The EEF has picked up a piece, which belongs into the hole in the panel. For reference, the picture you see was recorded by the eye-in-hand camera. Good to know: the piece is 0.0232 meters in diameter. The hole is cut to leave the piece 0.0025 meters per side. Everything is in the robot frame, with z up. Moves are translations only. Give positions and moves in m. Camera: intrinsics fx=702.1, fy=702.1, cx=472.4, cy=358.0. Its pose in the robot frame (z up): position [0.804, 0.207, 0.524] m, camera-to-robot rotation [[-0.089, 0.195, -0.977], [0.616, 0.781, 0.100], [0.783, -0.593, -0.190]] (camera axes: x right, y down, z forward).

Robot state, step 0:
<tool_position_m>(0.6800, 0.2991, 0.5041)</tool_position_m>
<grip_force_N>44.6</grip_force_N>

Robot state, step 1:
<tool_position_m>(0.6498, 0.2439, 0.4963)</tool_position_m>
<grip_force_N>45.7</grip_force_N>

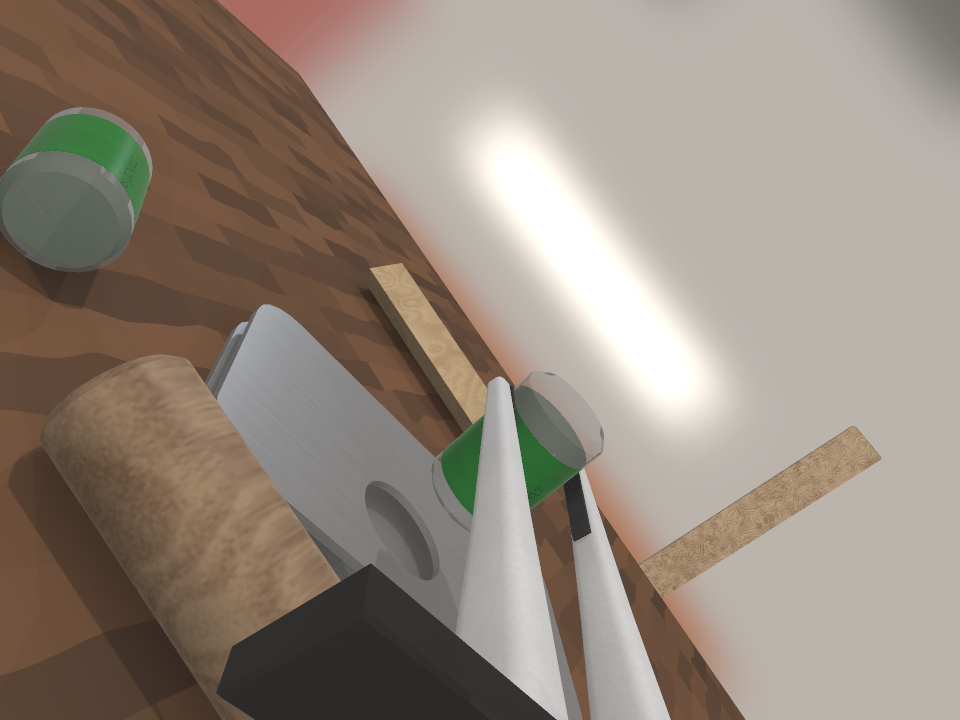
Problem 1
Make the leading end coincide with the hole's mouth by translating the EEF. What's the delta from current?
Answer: (-0.0048, -0.0013, -0.0184)
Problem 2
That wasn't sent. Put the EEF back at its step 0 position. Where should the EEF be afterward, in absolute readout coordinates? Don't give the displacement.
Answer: (0.6800, 0.2991, 0.5041)
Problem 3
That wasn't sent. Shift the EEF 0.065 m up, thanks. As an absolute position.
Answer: (0.6498, 0.2439, 0.5613)
